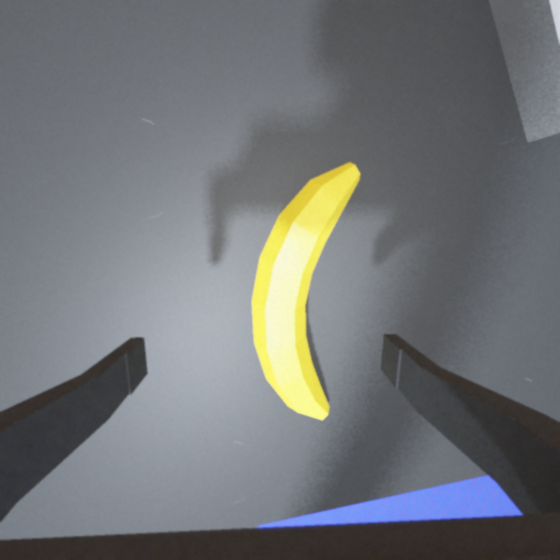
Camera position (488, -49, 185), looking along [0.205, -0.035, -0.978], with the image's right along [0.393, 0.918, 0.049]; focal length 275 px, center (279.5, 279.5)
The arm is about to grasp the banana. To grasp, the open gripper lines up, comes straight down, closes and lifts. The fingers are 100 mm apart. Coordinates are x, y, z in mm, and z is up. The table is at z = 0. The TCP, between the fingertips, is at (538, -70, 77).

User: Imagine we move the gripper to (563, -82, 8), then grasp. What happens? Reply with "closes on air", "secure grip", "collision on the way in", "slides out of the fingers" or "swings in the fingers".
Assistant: secure grip

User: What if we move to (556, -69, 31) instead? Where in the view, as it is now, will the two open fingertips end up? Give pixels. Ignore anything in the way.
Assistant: (196, 344) and (363, 342)

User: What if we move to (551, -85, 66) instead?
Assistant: (142, 381) and (354, 377)

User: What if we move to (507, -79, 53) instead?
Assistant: (119, 286) and (326, 285)

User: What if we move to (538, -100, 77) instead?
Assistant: (82, 382) and (318, 377)

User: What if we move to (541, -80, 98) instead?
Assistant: (100, 403) and (384, 396)

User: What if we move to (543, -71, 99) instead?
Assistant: (124, 399) and (409, 392)

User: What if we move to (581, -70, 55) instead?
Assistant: (204, 406) and (391, 401)
